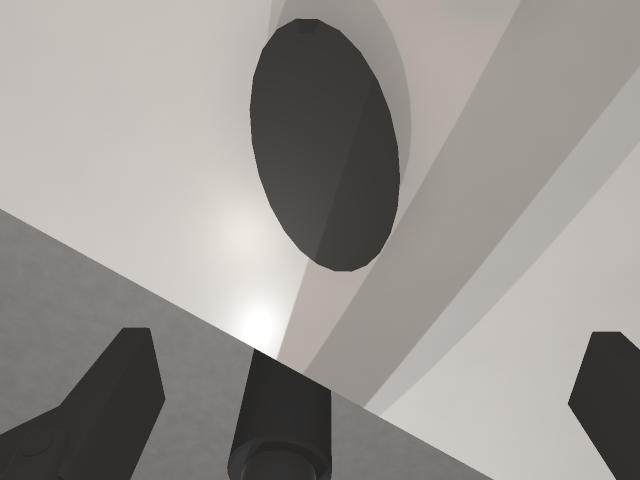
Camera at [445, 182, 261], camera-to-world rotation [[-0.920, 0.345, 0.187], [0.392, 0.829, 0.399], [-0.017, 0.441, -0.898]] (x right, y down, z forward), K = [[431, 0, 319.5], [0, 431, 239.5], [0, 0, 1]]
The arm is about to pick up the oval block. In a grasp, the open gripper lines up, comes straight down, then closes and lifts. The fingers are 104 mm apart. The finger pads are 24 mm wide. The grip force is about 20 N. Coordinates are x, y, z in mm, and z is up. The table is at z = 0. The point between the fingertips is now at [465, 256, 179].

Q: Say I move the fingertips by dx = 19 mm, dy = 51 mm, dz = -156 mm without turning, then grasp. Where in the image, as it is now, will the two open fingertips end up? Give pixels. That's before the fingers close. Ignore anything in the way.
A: [264, 257] and [429, 258]

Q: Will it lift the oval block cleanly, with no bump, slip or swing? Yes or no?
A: No

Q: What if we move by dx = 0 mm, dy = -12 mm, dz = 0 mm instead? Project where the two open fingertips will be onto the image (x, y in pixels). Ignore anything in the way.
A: [132, 331] and [571, 335]
